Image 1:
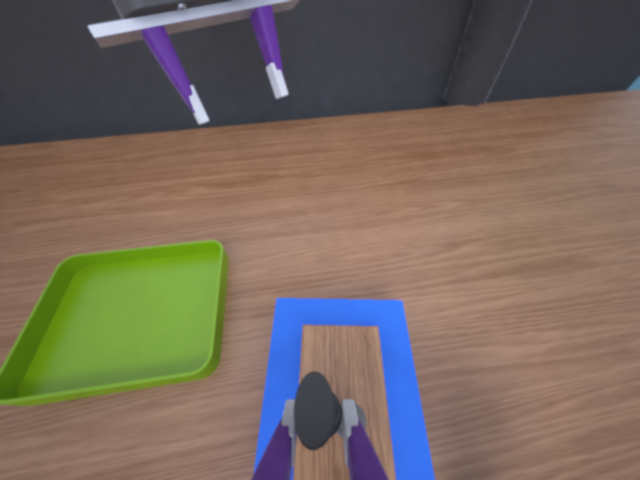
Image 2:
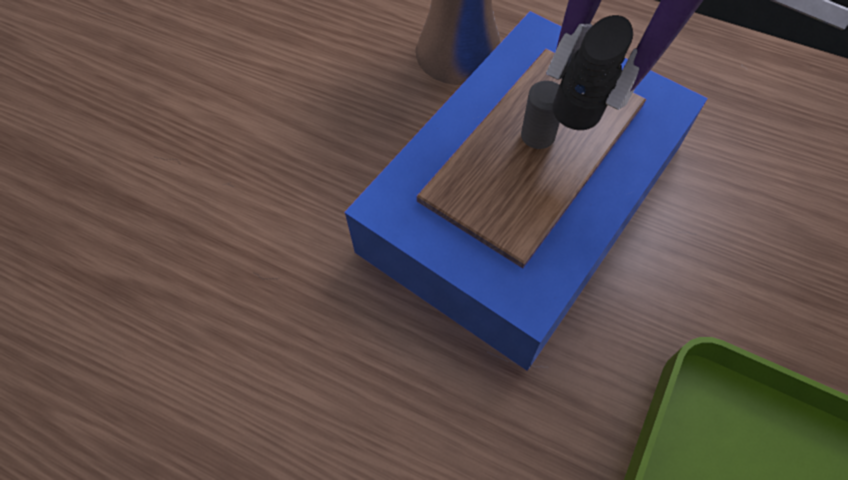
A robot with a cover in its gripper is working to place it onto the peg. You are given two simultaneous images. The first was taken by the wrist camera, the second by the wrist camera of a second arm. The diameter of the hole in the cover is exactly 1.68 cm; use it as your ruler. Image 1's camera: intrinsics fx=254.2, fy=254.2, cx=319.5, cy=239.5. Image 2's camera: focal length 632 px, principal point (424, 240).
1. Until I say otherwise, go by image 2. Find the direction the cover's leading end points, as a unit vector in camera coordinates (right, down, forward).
[-0.04, 0.41, 0.91]
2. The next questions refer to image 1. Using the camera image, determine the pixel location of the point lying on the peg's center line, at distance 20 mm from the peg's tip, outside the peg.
(355, 419)
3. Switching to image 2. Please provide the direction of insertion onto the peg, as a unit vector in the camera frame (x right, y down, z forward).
[0.02, 0.47, 0.88]
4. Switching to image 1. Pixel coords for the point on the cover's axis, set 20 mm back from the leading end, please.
(318, 411)
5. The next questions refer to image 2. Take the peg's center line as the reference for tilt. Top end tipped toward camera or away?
toward
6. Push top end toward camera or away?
away
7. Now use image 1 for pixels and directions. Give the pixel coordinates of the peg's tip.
(351, 420)
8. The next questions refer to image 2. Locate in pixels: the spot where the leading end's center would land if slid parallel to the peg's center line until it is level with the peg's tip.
(576, 111)
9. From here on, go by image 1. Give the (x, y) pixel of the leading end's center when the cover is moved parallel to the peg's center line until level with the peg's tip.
(321, 414)
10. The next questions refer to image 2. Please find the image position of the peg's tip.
(548, 91)
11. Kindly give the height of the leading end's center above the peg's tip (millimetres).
1.0
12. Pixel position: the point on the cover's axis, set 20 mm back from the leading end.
(590, 78)
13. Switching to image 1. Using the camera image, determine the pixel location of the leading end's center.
(321, 414)
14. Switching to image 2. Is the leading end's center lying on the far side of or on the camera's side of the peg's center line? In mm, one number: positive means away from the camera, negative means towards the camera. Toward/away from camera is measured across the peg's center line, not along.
-7.0
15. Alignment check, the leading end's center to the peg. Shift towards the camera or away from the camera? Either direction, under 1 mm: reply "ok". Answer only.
Away
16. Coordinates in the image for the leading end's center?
(577, 109)
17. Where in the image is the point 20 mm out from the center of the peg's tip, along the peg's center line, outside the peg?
(556, 57)
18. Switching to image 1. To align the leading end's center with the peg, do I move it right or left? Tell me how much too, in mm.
14.8 mm right
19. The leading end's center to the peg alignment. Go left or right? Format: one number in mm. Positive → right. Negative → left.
+14.8
